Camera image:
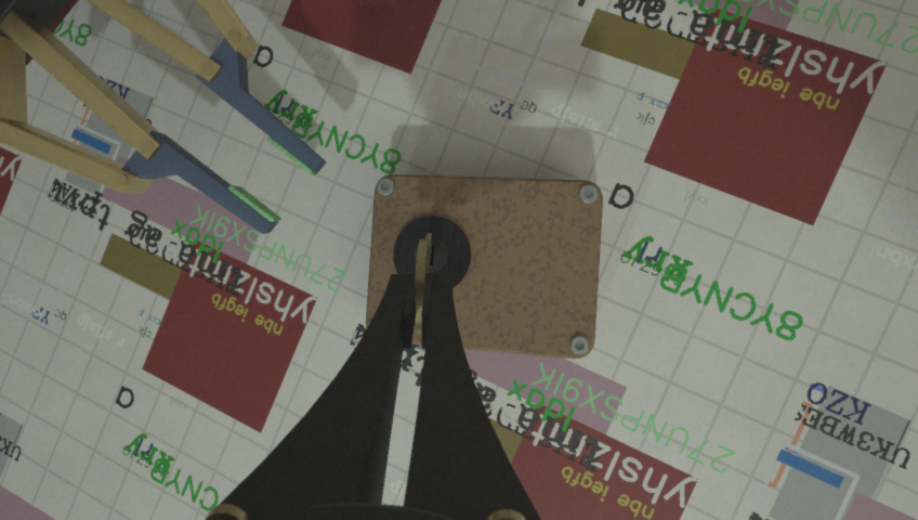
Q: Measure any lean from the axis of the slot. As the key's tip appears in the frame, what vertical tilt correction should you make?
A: Tip tilted down
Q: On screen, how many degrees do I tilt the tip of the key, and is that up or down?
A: 26°, down
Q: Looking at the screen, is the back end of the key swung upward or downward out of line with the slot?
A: downward
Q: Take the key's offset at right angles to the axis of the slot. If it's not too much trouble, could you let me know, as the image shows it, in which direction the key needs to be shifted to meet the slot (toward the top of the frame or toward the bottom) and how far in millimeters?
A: Toward the bottom of the frame, 7 mm
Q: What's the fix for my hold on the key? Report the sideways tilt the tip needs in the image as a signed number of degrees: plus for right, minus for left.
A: 9°
